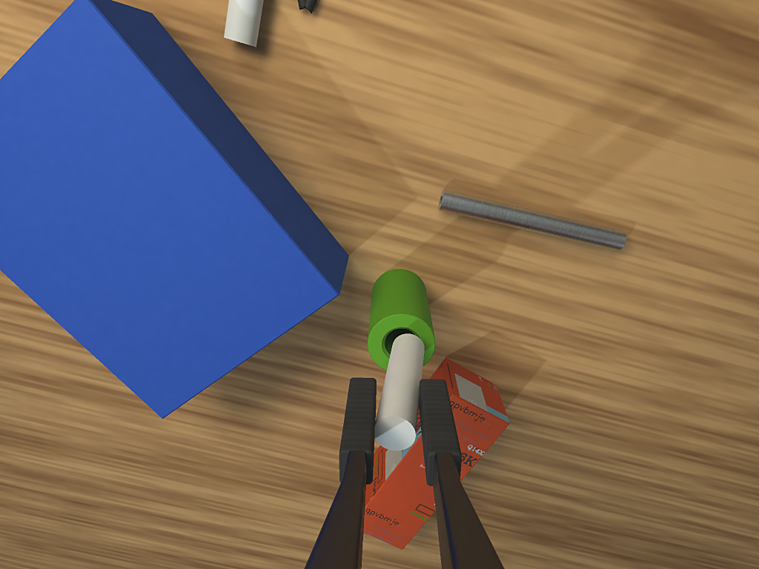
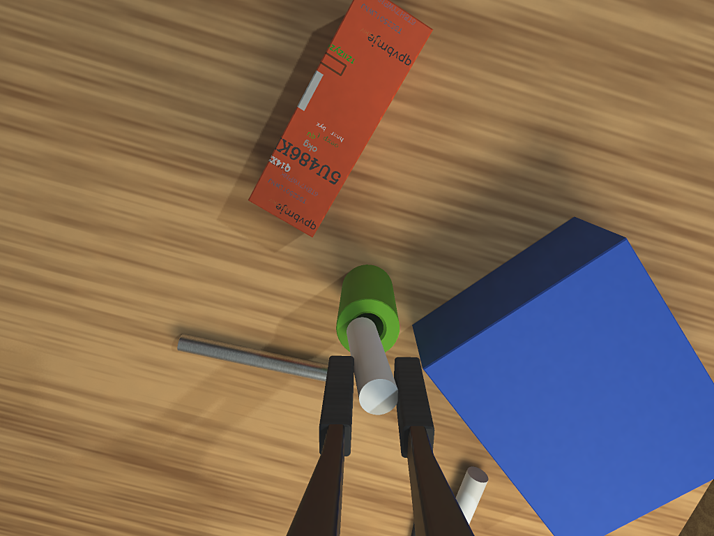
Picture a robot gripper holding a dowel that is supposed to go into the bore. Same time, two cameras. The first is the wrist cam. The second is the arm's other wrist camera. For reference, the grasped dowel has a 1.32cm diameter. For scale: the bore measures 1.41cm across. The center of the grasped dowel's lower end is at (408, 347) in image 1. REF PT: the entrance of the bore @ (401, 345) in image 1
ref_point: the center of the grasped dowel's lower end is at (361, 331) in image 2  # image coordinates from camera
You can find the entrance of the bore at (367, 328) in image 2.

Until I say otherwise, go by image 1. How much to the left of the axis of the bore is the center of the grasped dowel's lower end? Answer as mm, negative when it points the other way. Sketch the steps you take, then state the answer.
Leading end at (408, 347), bore at (401, 345)
Gap along the axis ≈ 2.6 mm
Pushed straight in, it lands at (408, 344)
Its miss has a component of 6.6 px to the right
Scale that way ≈ 2.41 px/mm
Offset = 6.6 / 2.41 = 2.7 mm
Final answer: -2.7
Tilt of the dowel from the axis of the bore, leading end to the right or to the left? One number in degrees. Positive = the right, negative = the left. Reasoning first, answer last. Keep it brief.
Leading end at (408, 347)
50 mm back along its center line: (395, 426)
If it were straight, that would be at (414, 425)
The difference has a component of 18.4 px to the left
At about 3.16 px/mm, that's 18.4 / 3.16 = 5.8 mm
Its back end leans asin(5.8 / 50) = 7° that way, so its leading end points to the right
Final answer: 7
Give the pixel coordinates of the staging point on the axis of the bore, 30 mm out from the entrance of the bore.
(403, 385)
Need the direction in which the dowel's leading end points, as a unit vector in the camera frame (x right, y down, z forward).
[0.13, -0.38, 0.91]
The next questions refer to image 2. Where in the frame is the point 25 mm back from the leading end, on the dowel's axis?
(368, 357)
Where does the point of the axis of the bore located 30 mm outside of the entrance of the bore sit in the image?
(368, 361)
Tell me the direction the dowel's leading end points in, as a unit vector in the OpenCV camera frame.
[-0.10, -0.27, 0.96]
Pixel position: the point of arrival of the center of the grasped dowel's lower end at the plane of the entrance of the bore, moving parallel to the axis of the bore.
(361, 328)
